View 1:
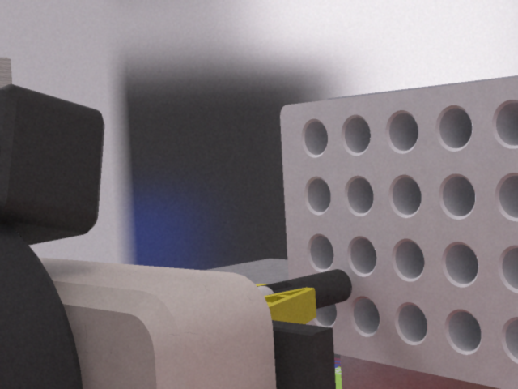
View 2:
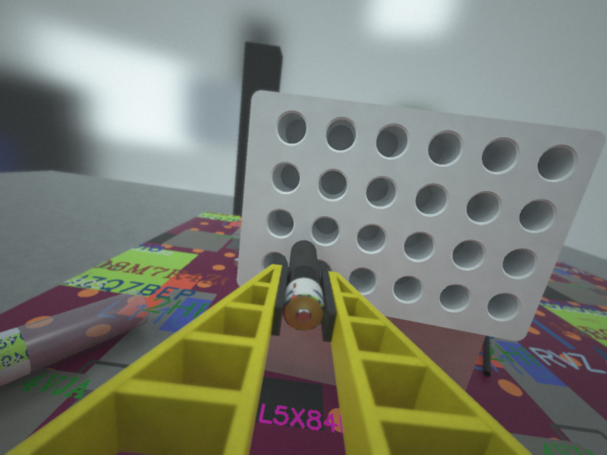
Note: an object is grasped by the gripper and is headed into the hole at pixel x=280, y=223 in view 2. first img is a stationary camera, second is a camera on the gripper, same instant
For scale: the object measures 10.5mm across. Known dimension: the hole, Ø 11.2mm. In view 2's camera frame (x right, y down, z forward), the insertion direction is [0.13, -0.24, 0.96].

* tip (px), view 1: (339, 285)
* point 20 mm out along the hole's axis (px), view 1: (273, 260)
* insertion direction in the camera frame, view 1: [0.77, -0.07, 0.63]
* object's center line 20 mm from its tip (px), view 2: (303, 272)
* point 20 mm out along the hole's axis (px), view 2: (267, 236)
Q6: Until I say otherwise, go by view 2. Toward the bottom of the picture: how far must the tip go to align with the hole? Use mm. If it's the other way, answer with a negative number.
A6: -10.8
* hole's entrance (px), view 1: (320, 252)
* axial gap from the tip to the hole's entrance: 3.3 mm
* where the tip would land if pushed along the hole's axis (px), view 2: (304, 249)
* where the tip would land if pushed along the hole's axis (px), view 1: (346, 283)
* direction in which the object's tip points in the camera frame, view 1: [0.68, -0.07, 0.73]
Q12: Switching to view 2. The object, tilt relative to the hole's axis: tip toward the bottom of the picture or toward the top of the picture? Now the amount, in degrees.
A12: 1° up
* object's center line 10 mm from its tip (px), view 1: (319, 290)
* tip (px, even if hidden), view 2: (303, 251)
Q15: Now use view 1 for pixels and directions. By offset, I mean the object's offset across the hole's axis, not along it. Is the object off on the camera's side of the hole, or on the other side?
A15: the camera's side
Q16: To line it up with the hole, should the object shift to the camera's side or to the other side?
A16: the other side
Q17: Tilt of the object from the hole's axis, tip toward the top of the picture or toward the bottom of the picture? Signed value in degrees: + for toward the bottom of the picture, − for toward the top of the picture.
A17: -2
